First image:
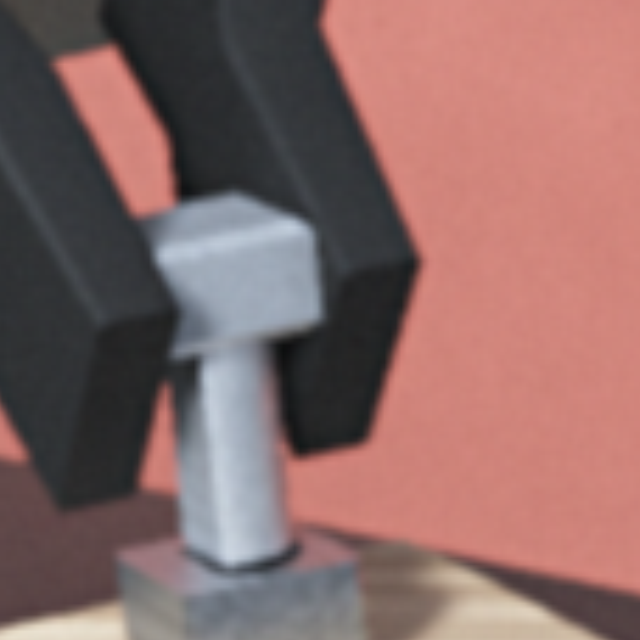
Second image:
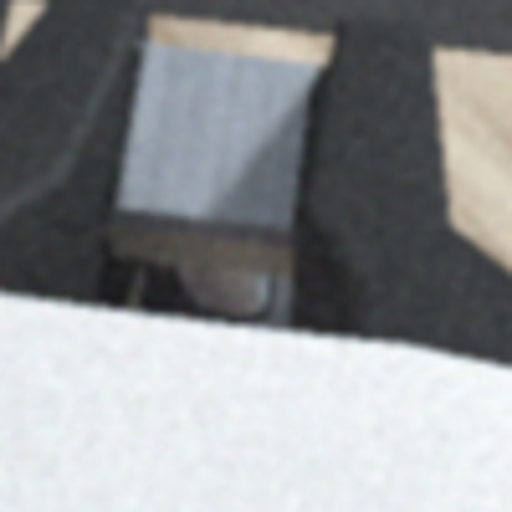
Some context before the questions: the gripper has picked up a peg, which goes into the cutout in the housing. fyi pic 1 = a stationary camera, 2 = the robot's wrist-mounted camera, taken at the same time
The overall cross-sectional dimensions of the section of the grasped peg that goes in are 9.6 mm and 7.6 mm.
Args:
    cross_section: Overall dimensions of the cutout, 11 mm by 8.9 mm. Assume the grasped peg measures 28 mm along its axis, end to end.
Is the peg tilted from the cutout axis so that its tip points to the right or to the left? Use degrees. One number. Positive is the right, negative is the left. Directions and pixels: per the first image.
0
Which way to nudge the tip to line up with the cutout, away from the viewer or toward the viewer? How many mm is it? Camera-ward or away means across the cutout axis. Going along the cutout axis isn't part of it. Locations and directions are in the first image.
0.1 mm toward
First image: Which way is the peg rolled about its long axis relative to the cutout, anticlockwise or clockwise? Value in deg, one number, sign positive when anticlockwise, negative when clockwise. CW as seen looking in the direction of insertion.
0
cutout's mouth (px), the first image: (236,555)
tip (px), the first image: (235,552)
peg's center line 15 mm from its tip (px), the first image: (215,373)
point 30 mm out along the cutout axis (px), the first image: (198,191)
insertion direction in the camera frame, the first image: [0.11, 0.92, 0.37]
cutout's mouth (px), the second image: (237,261)
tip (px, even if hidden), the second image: (236,262)
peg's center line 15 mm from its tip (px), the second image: (226,201)
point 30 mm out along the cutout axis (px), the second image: (212,120)
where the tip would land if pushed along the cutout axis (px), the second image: (236,263)
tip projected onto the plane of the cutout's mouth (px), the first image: (235,554)
